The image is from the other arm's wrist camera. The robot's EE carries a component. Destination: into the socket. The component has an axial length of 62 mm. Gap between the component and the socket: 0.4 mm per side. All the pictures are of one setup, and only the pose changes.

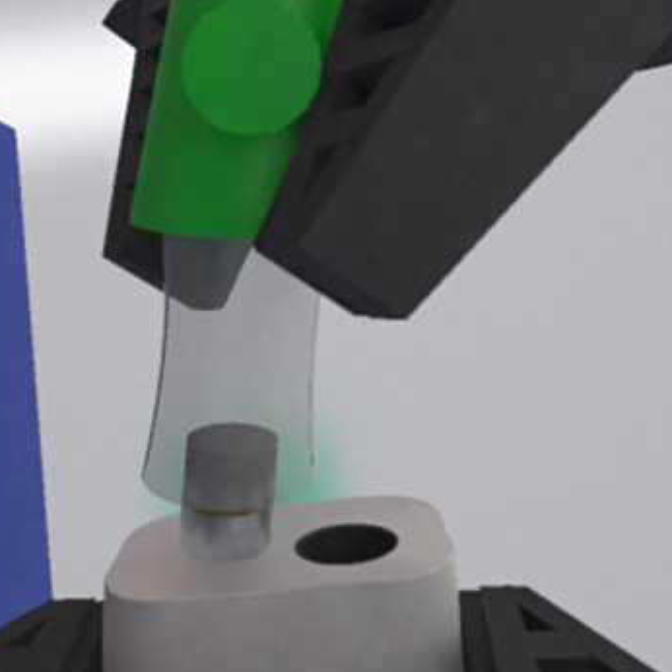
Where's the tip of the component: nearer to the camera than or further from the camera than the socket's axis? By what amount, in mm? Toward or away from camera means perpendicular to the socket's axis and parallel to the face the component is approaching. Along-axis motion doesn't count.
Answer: Nearer, 1.6 mm
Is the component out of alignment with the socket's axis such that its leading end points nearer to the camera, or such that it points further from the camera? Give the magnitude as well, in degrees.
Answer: Further, 6°
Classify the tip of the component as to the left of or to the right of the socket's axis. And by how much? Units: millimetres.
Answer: Left, 11.1 mm

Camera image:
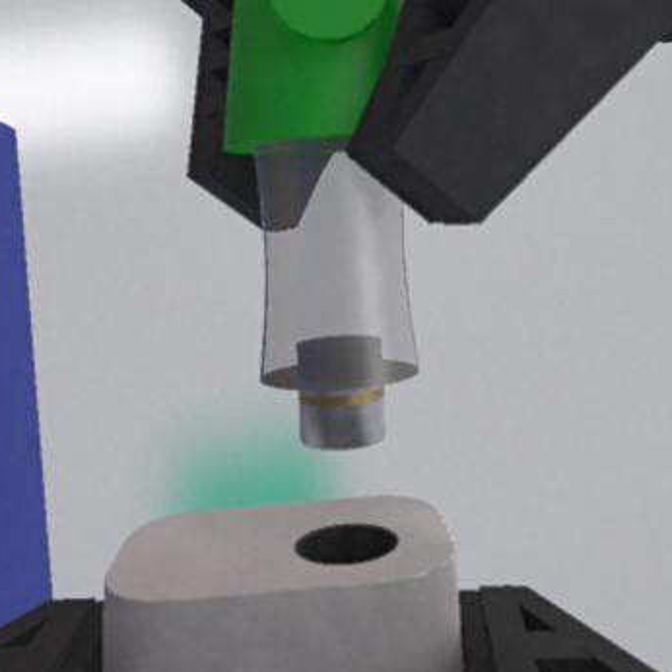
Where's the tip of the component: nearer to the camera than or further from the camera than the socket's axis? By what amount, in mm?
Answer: Further, 0.1 mm
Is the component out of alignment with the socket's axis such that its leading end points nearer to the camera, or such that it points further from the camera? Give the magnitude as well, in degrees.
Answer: 0°
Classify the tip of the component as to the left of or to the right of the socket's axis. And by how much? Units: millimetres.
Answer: Right, 0.1 mm

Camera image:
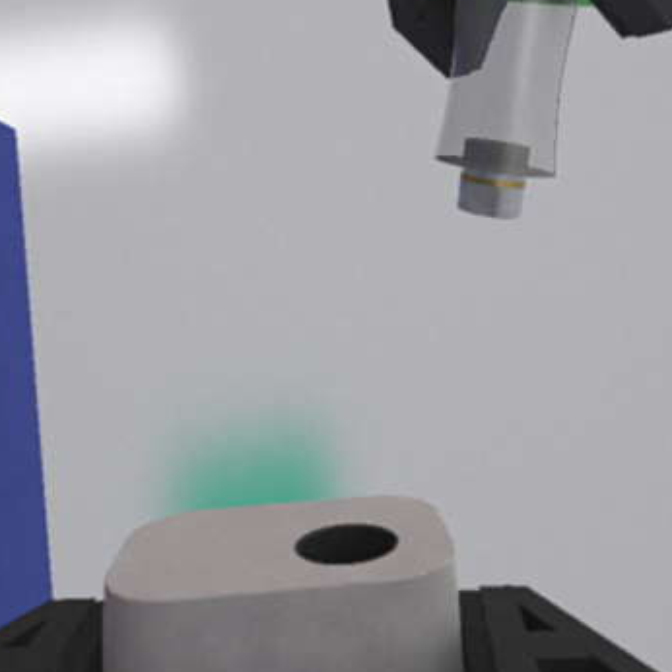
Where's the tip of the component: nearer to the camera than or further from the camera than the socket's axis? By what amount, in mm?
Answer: Further, 23.7 mm
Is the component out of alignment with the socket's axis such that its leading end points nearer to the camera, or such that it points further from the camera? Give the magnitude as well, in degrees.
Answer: Further, 10°
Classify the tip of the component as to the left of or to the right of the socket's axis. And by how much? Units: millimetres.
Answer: Right, 17.6 mm

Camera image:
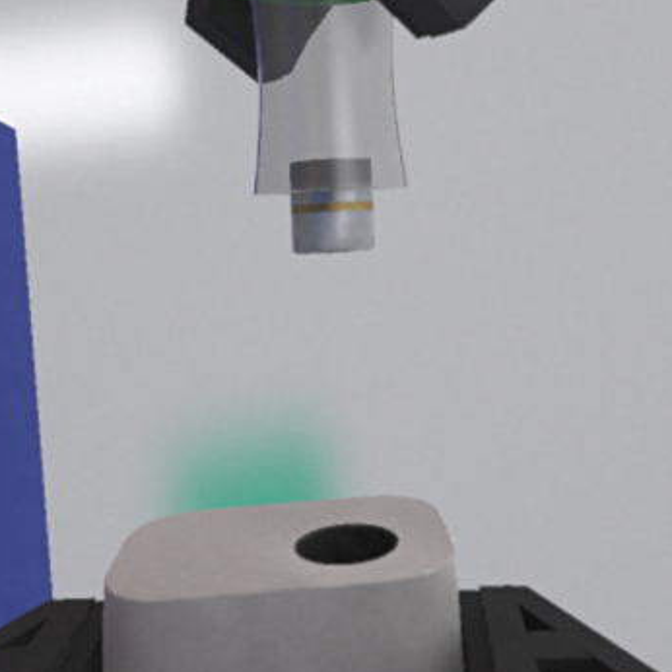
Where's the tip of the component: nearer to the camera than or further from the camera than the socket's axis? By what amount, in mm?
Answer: 0.0 mm
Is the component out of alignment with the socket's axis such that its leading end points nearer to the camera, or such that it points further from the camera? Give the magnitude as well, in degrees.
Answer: 0°
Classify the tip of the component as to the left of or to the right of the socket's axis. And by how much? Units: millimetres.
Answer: 0.0 mm

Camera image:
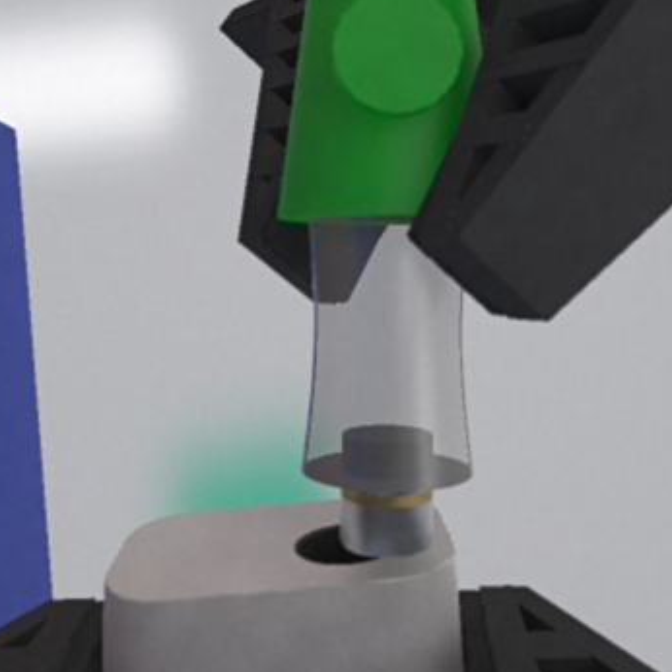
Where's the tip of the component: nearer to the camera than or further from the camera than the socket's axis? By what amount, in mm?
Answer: Nearer, 4.1 mm
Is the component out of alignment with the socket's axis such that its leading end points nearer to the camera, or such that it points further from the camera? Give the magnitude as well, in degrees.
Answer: Nearer, 3°
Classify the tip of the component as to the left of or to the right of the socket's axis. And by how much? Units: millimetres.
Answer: Right, 3.7 mm

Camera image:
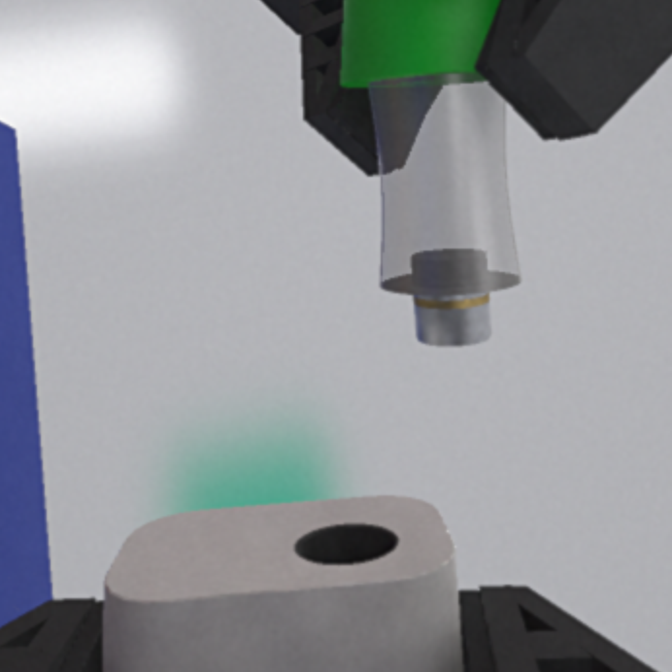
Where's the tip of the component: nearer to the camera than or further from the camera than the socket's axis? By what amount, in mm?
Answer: Further, 9.6 mm
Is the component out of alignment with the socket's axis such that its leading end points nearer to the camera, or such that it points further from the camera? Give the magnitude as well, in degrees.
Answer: Further, 5°
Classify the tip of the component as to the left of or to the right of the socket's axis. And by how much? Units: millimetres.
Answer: Right, 12.0 mm

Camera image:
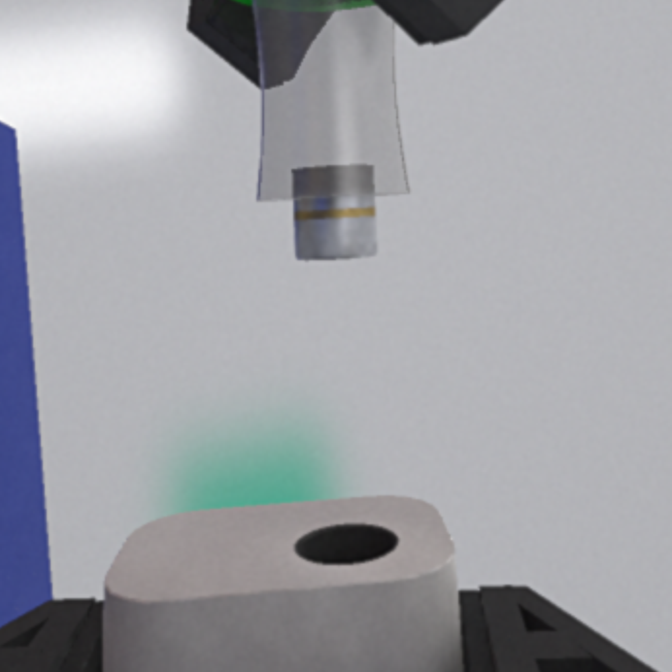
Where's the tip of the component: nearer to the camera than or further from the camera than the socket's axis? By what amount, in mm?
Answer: Further, 0.2 mm
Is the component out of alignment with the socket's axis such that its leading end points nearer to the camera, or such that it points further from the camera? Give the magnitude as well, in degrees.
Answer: 0°
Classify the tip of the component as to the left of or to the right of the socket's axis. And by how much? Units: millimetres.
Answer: Right, 0.2 mm
